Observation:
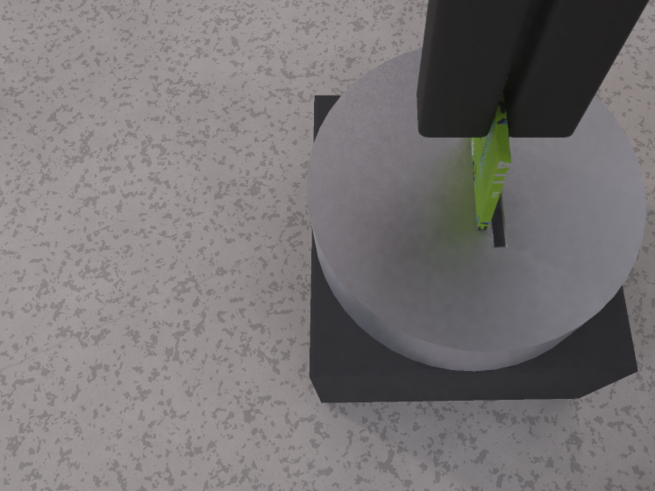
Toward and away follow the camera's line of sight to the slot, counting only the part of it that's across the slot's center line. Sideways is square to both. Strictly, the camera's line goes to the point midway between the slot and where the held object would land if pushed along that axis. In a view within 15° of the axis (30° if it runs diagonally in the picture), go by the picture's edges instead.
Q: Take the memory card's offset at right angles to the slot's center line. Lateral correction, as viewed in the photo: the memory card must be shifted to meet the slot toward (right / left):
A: Right
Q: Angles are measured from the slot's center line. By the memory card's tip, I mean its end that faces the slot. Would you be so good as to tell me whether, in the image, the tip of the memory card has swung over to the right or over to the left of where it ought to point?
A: It has swung 2° over to the right.
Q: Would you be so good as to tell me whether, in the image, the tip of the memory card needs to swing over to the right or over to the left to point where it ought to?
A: It needs to swing 2° over to the left.
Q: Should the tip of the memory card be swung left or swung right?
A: It should be swung left.
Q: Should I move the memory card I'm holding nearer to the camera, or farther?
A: I should move it nearer.
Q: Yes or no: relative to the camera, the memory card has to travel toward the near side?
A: Yes
